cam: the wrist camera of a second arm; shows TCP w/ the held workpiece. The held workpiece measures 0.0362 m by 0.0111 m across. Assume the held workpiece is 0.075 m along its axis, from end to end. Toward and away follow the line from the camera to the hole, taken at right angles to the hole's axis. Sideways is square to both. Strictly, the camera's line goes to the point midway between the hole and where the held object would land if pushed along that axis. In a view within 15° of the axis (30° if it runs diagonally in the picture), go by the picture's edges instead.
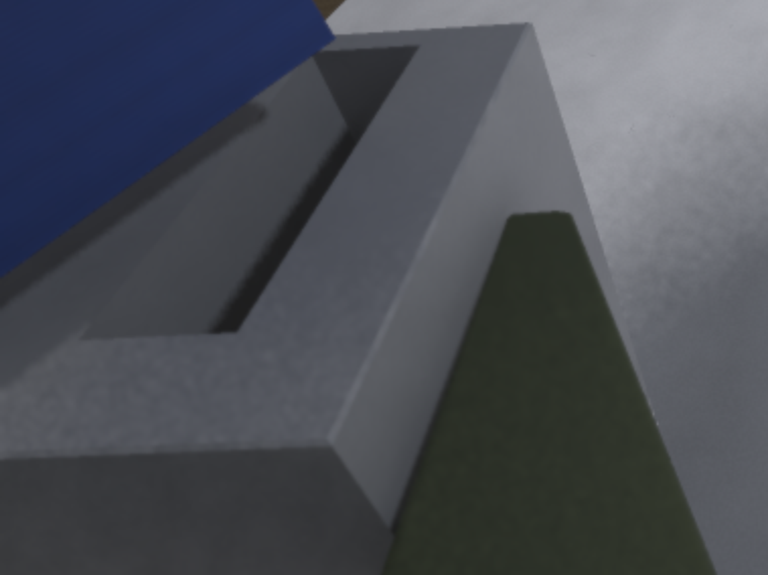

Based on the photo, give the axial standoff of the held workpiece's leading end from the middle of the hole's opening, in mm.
7.1
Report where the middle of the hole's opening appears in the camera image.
(280, 165)
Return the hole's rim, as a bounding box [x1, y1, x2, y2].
[78, 44, 420, 340]
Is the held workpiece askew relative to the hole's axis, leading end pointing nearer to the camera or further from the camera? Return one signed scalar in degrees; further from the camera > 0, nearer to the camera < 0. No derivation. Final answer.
-7
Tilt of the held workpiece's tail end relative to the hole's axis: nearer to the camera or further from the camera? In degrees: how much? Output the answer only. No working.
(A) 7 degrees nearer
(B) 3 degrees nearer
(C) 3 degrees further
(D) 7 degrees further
D
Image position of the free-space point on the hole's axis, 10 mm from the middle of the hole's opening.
(234, 83)
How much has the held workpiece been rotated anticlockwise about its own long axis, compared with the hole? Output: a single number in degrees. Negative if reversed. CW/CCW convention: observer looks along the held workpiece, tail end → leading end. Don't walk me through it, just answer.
-25
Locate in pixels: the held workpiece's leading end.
(126, 155)
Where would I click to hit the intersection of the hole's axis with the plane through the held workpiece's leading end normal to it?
(248, 108)
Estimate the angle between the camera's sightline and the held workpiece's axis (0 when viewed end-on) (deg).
68
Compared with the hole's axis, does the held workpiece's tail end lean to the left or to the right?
Left
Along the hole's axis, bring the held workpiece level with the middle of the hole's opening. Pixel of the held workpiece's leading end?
(166, 213)
